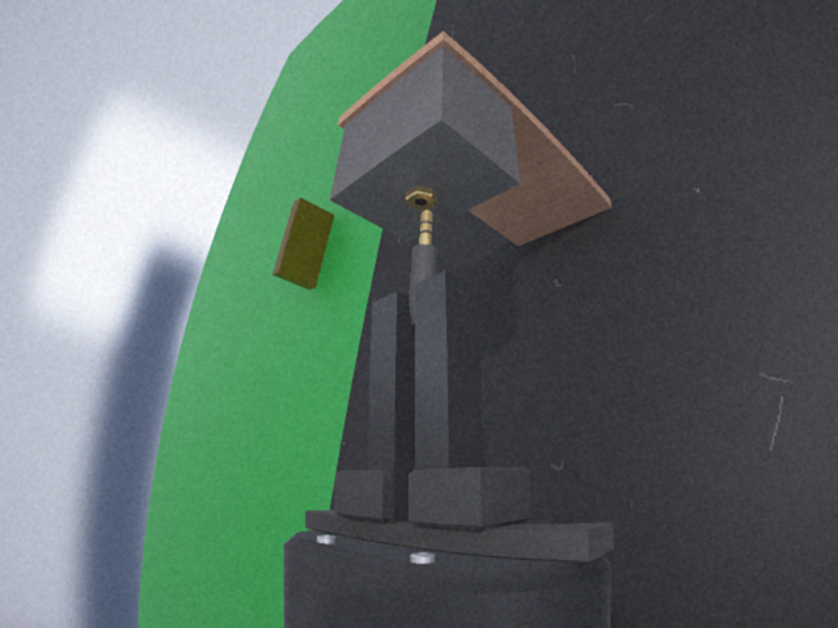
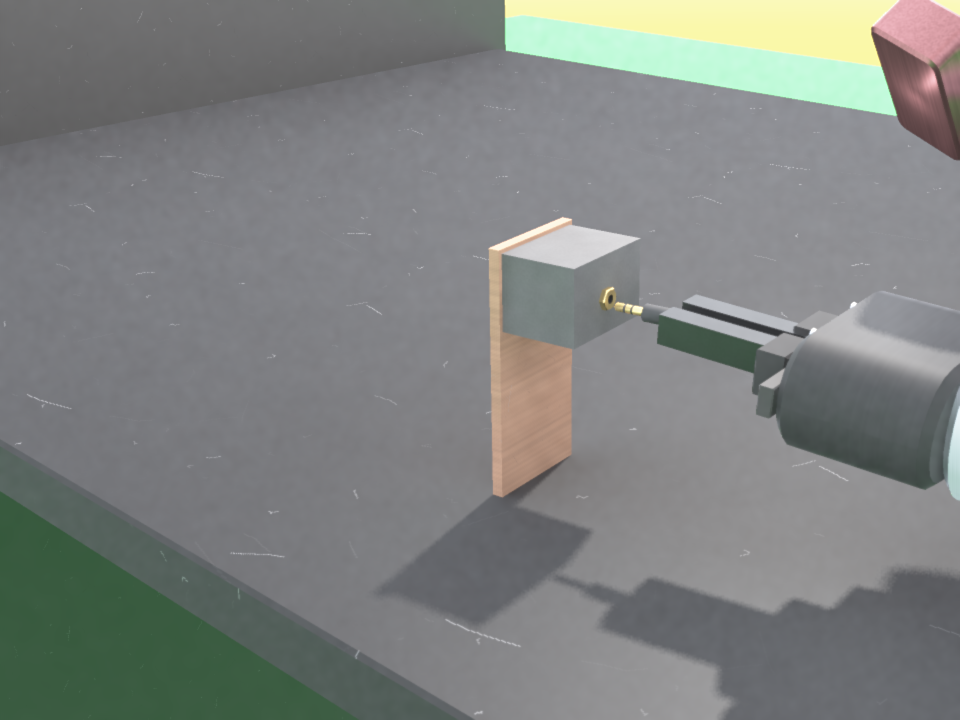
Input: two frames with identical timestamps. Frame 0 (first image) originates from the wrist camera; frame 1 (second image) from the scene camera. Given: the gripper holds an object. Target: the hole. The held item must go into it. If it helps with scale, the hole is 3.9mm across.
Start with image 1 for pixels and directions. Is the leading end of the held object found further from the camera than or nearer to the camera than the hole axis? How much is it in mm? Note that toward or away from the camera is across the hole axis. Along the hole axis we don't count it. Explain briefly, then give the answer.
Image 1: tip at (427, 212), hole at (421, 201)
Image 2: tip at (616, 306), hole at (610, 299)
Let g be the gap along the axis, d the offset away from image 1's camera, and s the offset to the right in image 1
s ≈ 2.0 mm
In image 1 it looks 3.2 mm out along the axis: 0.79 g + 0.61 d - 0.01 s = 3.2
In image 2 it looks 2.4 mm across the axis (down is positive): 0.91 d + 0.41 s = 2.4
Solving: g = 2.7 mm, d = 1.7 mm
So: further, 1.7 mm
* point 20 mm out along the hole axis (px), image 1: (417, 257)
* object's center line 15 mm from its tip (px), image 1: (424, 253)
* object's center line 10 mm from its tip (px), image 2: (637, 310)
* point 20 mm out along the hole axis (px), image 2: (652, 308)
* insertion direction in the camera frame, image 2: [-0.80, -0.21, 0.57]
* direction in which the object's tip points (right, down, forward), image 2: [-0.80, -0.20, 0.57]
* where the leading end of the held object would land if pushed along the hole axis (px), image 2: (610, 305)
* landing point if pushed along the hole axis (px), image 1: (427, 205)
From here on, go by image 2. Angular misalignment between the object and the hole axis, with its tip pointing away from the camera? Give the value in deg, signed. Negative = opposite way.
0
